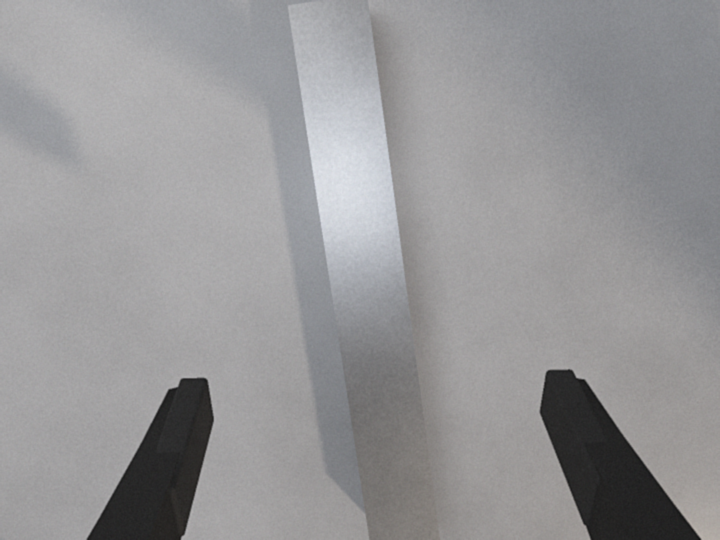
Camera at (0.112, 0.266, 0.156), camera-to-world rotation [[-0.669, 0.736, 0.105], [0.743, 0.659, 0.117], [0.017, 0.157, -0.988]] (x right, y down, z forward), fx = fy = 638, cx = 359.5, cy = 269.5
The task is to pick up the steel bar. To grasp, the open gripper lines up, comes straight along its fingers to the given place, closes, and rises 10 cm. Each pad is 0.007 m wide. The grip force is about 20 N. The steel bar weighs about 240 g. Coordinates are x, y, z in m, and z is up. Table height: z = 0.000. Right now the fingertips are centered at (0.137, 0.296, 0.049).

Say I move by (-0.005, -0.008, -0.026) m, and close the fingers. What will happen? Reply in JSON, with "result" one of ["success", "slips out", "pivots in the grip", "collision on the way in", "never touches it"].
{"result": "never touches it"}

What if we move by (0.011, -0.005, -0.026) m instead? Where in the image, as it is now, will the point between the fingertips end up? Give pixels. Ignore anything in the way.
(321, 374)
